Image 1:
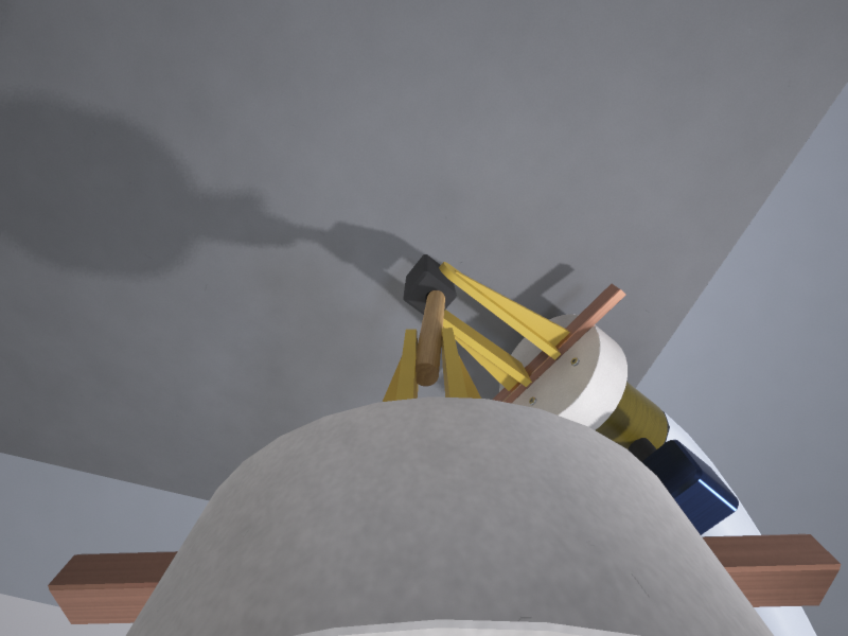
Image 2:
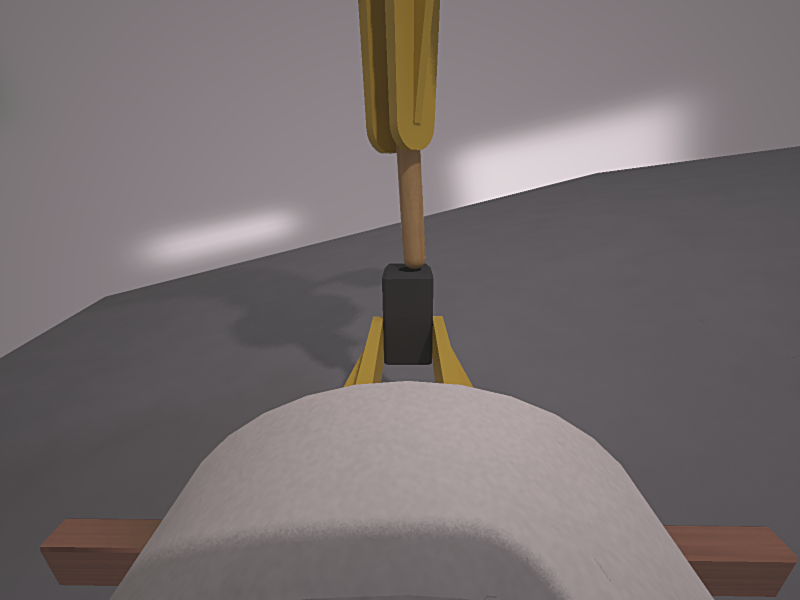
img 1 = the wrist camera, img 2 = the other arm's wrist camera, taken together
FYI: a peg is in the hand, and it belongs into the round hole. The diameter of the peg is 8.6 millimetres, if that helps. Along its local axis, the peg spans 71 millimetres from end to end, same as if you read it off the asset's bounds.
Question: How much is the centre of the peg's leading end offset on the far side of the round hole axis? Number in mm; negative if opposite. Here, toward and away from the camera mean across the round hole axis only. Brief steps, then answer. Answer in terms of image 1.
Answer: Image 1: tip at (436, 296), round hole at (434, 299)
Image 2: tip at (415, 268), round hole at (409, 269)
Let g be the gap along the axis, d the offset away from image 1's camera, and s the offset to the right in image 1
s ≈ 1.4 mm
In image 1 it looks -1.4 mm out along the axis: 0.35 g + 0.94 d - 0.01 s = -1.4
In image 2 it looks 0.2 mm out along the axis: 0.97 g - 0.16 d - 0.16 s = 0.2
Solving: g = 0.2 mm, d = -1.5 mm
Final answer: -1.5
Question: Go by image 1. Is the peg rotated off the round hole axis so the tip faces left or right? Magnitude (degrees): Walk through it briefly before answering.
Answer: Tip at (436, 296)
50 mm back along its center line: (429, 343)
If it were straight, that would be at (441, 342)
The difference has a component of 11.5 px left
At about 2.75 px/mm, that's 11.5 / 2.75 = 4.2 mm
Its back end leans asin(4.2 / 50) = 5° that way, so its tip points right
Final answer: right, 5°
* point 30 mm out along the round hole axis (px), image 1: (436, 324)
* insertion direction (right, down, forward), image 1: [0.00, -0.38, 0.92]
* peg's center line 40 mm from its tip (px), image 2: (408, 157)
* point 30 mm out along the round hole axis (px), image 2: (409, 187)
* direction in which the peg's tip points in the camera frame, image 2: [0.07, 0.97, 0.24]
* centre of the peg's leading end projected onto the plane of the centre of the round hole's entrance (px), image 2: (415, 269)
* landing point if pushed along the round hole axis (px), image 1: (436, 295)
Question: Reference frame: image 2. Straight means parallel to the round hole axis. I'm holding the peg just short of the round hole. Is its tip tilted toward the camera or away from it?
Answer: Toward the camera.
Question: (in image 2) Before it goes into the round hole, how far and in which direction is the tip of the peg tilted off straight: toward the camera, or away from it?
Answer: 3° toward the camera
